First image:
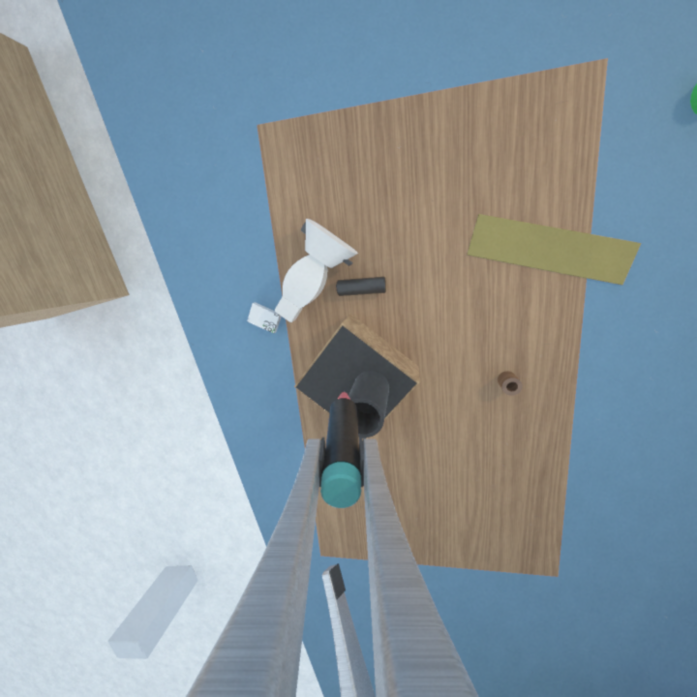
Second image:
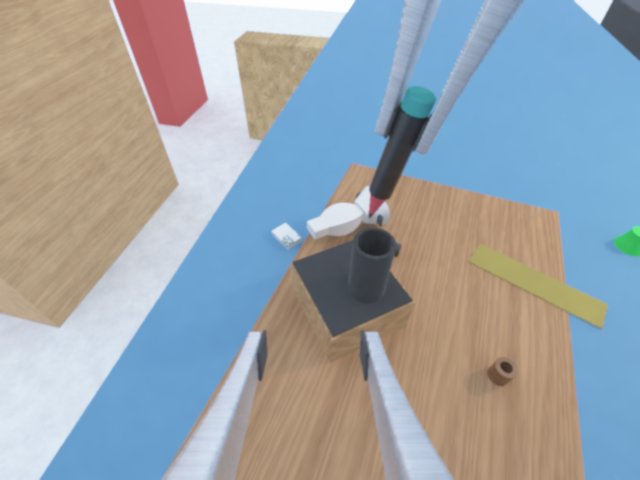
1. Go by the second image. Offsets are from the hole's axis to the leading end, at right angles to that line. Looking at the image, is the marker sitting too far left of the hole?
Yes
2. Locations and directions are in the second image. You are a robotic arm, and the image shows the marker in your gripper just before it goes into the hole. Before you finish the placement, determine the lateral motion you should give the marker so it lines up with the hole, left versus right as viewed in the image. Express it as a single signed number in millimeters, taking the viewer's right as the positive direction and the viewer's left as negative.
+6.4 mm
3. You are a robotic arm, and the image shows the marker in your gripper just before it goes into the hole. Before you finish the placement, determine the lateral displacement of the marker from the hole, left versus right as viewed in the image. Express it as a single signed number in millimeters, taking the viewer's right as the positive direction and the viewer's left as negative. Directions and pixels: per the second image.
-6.4 mm
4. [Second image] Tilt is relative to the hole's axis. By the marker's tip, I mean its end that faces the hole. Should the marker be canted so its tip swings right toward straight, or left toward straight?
Right
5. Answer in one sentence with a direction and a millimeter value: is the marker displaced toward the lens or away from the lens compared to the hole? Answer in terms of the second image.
It is displaced 21.6 mm away from the lens.
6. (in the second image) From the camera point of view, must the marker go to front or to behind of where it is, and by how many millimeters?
To front, 21.6 mm
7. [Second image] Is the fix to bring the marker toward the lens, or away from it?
Toward the lens, 21.6 mm.
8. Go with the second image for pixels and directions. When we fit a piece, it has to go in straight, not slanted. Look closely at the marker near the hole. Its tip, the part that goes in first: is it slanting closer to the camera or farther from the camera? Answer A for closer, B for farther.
B
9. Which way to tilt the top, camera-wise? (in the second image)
Away from the camera.
